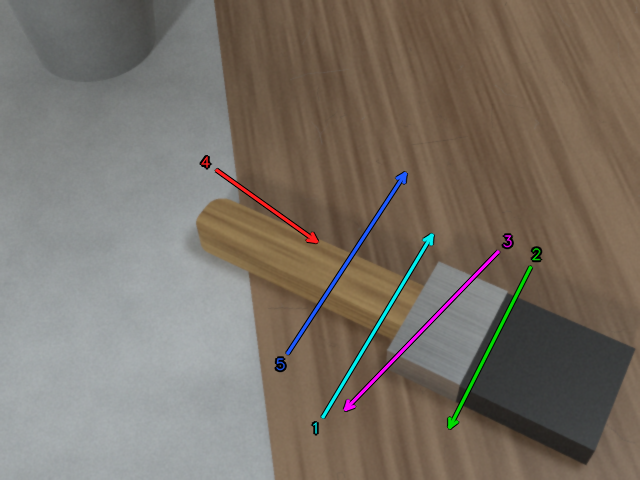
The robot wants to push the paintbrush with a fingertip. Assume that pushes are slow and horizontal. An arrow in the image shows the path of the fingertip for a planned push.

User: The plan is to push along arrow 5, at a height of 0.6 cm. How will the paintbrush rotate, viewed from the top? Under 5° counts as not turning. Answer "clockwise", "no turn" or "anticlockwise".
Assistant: clockwise
